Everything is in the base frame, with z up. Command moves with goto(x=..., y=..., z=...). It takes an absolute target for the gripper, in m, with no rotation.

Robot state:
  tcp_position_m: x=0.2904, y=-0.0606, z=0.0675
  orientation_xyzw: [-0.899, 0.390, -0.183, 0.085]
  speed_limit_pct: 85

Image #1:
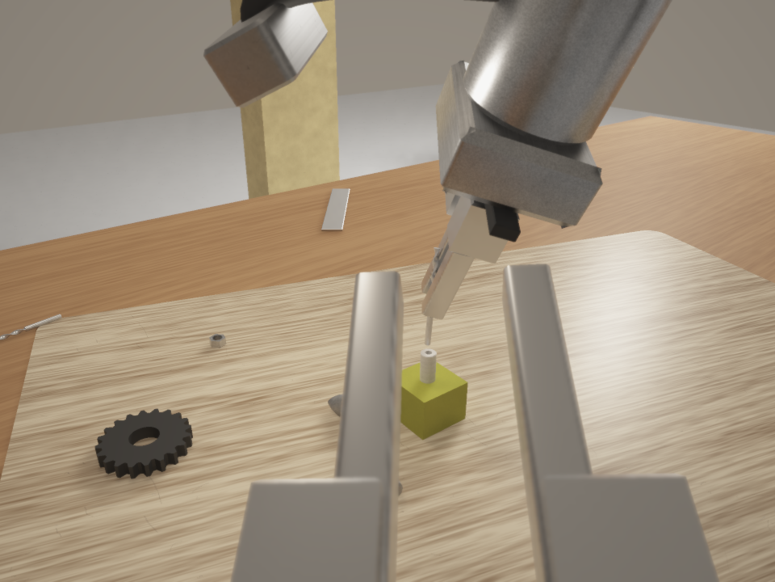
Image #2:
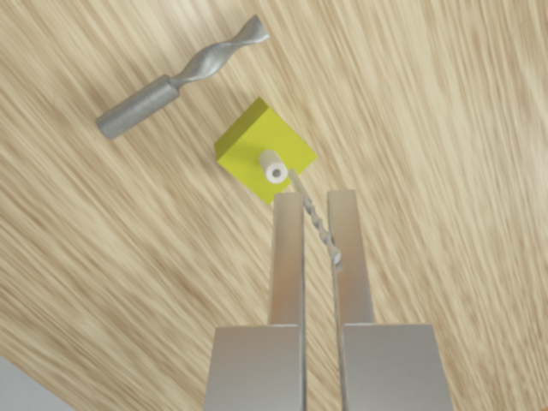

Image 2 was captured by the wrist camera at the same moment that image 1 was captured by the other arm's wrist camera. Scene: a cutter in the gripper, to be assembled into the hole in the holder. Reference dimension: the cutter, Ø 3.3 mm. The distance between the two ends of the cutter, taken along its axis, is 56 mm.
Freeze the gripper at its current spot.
goto(x=0.2904, y=-0.0606, z=0.0675)
